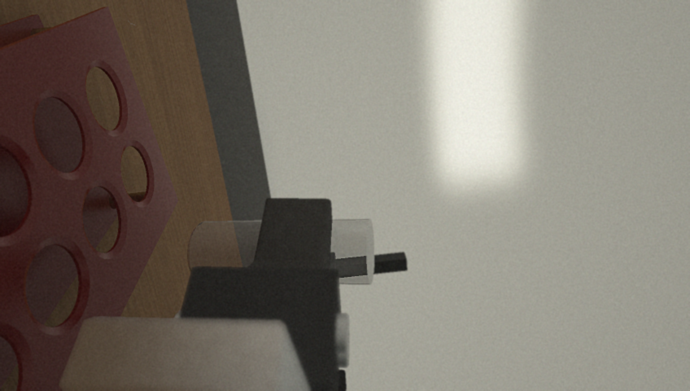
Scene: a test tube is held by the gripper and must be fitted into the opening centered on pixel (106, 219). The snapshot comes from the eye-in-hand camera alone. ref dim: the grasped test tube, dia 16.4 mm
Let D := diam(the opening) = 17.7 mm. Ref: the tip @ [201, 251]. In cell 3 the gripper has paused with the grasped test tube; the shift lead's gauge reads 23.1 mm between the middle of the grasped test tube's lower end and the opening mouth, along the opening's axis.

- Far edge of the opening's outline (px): [124, 218]
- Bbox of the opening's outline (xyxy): [86, 186, 124, 252]
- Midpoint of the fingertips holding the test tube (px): [304, 235]
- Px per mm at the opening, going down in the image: 3.8
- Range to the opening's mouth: 13.0 cm
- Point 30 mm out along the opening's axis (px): [219, 207]
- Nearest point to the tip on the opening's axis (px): [193, 209]
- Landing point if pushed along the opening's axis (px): [116, 260]
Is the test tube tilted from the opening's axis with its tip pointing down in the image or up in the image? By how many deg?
Up, 5°
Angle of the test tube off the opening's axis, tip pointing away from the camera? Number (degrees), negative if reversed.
10
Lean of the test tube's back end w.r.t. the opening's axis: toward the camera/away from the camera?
Toward
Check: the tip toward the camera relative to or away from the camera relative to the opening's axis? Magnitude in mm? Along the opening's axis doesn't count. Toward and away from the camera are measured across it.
Away, 3.2 mm
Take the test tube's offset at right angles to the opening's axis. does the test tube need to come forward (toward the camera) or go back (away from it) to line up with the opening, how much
forward, 3.2 mm
